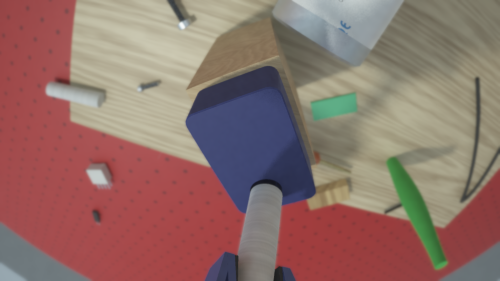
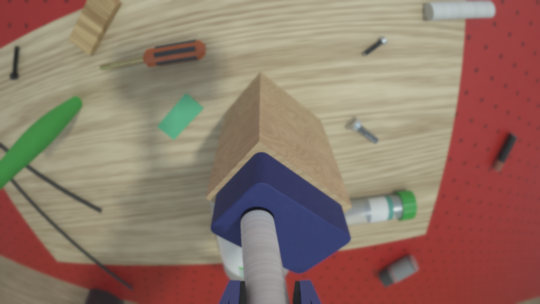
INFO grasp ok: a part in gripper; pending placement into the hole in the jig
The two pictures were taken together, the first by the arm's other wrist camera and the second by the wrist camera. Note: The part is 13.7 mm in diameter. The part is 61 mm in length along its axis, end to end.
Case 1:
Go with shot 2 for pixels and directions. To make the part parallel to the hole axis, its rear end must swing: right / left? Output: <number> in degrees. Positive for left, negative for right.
4.8

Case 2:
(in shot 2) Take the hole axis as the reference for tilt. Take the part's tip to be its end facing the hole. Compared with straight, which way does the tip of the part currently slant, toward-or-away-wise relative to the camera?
Away from the camera

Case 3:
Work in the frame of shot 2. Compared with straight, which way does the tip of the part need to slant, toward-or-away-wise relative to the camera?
Toward the camera
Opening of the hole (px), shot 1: [266, 190]
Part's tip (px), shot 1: [266, 195]
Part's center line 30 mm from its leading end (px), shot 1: [256, 256]
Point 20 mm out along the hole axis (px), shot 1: [266, 227]
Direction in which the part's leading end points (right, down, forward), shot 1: [0.15, -0.60, 0.79]
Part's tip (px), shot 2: [257, 223]
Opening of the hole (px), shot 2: [257, 218]
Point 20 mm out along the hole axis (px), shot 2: [257, 257]
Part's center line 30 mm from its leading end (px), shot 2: [264, 280]
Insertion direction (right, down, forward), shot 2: [-0.02, -0.54, 0.84]
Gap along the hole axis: 2.6 mm
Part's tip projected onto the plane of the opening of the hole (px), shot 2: [257, 218]
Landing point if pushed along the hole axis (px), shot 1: [266, 190]
